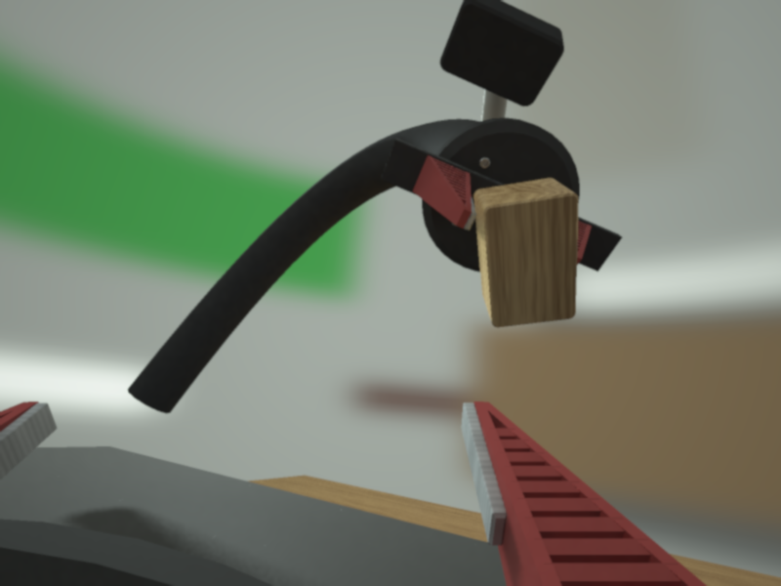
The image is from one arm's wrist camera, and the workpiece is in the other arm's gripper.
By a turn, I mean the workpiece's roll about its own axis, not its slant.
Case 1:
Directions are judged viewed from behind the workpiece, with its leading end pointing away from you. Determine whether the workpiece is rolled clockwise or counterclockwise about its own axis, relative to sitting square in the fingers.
clockwise
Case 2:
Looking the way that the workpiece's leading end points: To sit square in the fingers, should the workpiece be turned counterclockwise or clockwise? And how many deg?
counterclockwise, 31.5°
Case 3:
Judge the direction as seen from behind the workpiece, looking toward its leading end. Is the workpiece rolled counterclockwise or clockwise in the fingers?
clockwise
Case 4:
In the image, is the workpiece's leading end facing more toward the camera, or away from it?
toward
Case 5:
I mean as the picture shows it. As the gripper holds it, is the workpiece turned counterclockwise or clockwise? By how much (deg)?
counterclockwise, 31.5°
